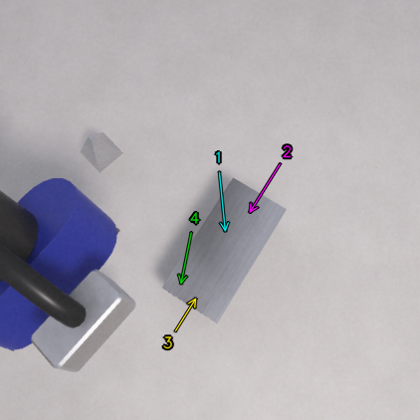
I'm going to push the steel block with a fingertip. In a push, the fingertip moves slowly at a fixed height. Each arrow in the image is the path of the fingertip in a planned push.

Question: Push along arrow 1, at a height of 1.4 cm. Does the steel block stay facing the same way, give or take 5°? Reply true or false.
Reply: false
